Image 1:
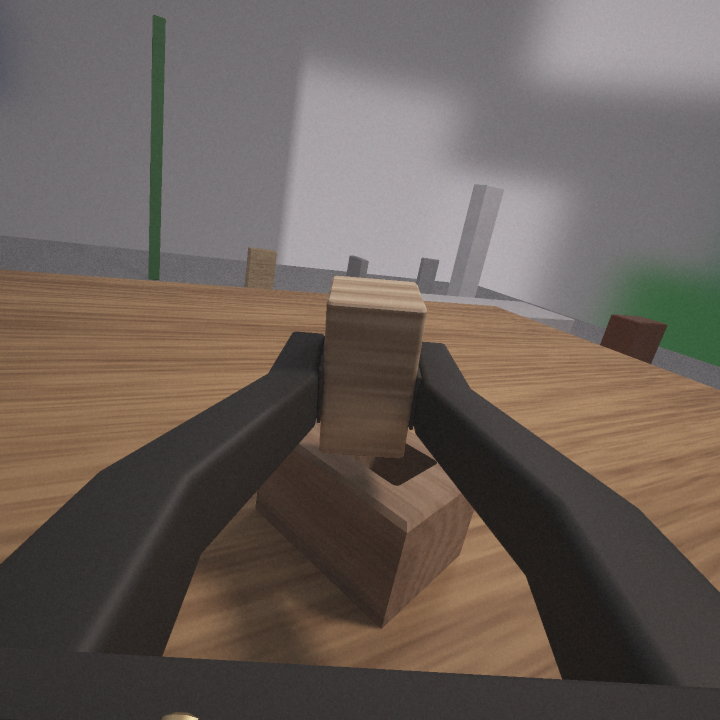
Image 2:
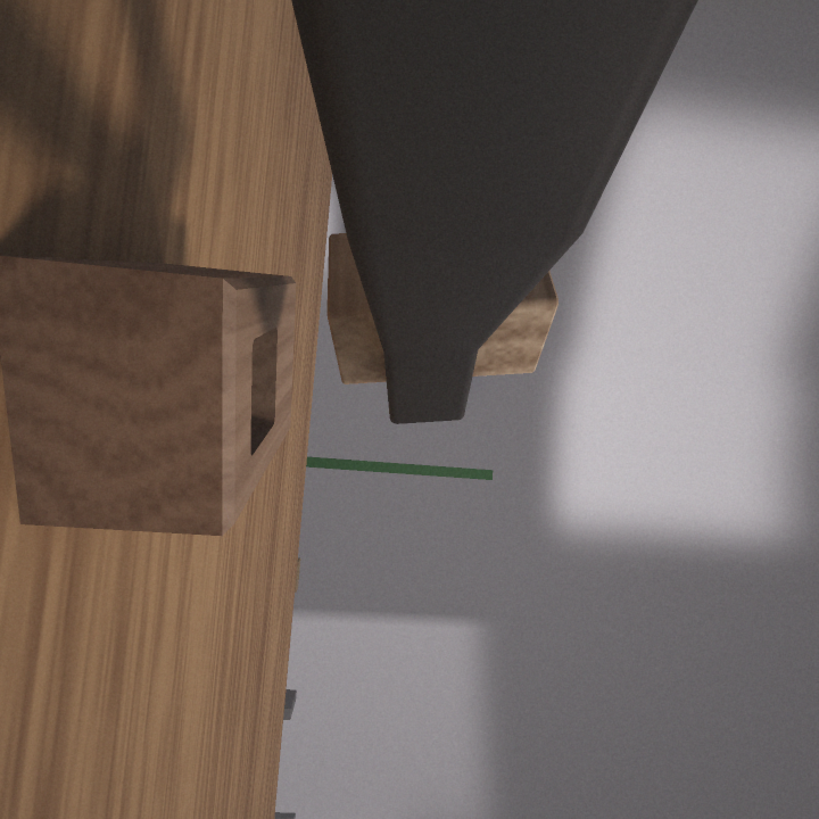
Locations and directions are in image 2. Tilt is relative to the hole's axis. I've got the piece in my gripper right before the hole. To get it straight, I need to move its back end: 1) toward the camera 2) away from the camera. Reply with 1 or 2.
2
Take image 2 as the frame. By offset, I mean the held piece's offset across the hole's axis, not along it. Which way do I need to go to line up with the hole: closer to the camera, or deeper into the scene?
Deeper into the scene.
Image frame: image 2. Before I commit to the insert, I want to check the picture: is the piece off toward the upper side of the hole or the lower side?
It's off toward the upper side in the picture.
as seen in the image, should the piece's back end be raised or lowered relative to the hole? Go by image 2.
it should be lowered.
